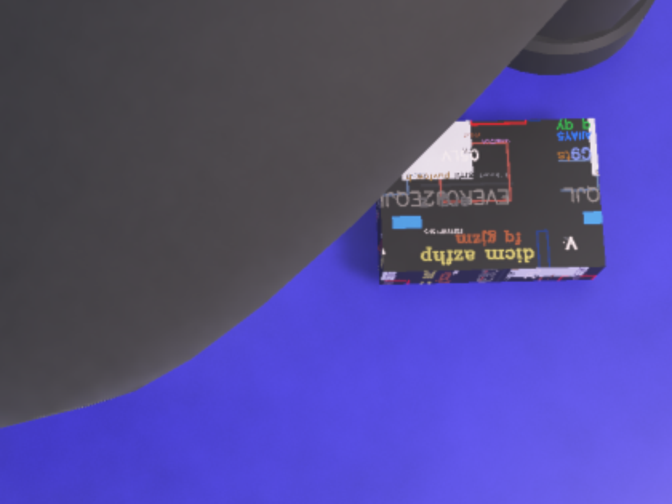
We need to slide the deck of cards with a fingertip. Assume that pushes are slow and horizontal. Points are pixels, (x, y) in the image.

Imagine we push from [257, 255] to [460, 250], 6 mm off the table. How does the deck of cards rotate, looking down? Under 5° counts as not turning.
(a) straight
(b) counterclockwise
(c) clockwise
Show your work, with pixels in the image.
In the image, it goes mostly right.
The center of mass is at [485, 202].
The push's line passes below the center of mass.
Pushing right, below the center of mass, turns it counterclockwise.
Answer: b
